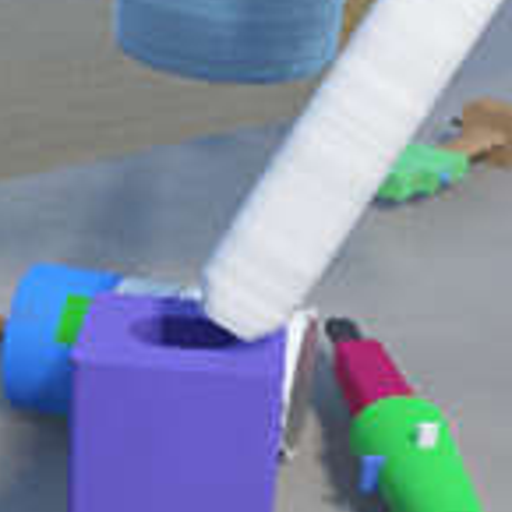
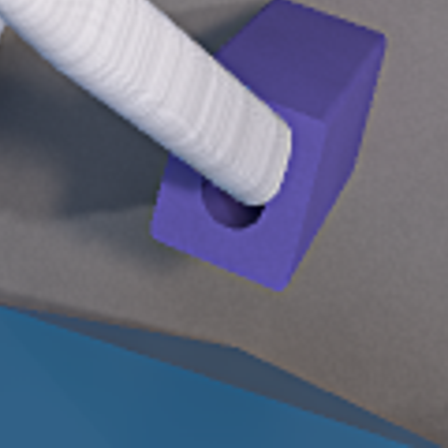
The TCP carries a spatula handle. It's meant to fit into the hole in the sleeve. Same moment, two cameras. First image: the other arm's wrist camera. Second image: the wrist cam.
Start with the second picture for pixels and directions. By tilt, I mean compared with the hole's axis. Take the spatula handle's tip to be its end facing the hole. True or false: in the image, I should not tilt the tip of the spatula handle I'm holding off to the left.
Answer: False
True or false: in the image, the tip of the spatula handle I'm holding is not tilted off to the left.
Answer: True
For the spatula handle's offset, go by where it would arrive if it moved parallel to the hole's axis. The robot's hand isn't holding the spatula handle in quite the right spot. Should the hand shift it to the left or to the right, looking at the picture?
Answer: It should shift it to the left.
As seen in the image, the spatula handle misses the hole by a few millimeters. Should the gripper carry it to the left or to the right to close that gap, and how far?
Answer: To the left, 6 mm
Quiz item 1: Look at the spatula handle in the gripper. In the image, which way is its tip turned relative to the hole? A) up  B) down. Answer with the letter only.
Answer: B
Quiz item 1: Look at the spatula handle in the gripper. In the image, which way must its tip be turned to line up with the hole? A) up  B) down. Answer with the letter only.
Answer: A
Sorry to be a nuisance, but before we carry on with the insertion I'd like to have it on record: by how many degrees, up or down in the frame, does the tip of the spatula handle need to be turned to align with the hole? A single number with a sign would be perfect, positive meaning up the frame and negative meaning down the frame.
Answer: +32°
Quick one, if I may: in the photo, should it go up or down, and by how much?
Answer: Down, 4 mm
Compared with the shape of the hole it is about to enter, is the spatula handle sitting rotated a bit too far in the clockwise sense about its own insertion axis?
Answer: No
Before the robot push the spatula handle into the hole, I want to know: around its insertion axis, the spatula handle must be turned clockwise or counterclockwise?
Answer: Clockwise
